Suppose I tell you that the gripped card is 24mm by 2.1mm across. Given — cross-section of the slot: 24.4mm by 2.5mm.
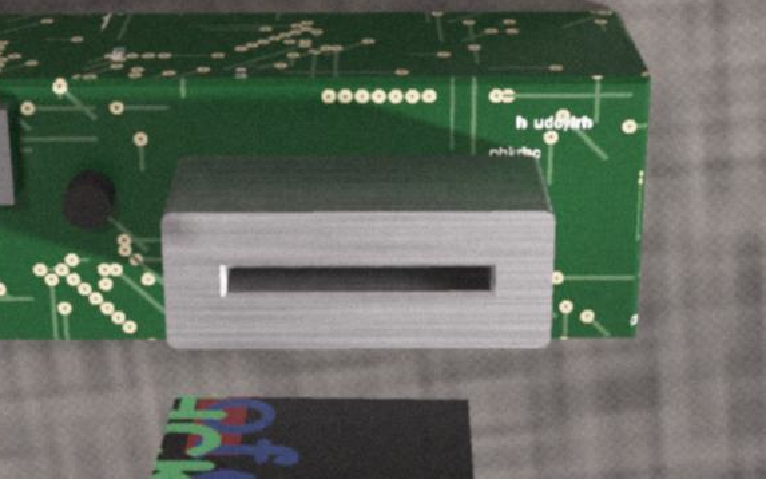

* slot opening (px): [358, 281]
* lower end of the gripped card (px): [321, 408]
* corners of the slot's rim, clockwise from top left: [225, 269], [491, 268], [491, 293], [225, 294]
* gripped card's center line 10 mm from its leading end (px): [314, 470]
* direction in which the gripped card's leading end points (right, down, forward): [0.04, -0.28, 0.96]
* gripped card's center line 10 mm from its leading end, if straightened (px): [318, 477]
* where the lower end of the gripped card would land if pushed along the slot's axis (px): [326, 309]
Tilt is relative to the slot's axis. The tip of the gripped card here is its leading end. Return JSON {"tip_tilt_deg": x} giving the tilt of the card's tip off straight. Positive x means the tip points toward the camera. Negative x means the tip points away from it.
{"tip_tilt_deg": -3.2}
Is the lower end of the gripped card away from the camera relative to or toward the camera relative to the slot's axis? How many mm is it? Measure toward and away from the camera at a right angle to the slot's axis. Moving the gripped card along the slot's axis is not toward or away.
away, 3.0 mm
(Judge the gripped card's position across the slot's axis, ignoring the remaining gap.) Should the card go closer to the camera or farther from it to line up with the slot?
Closer
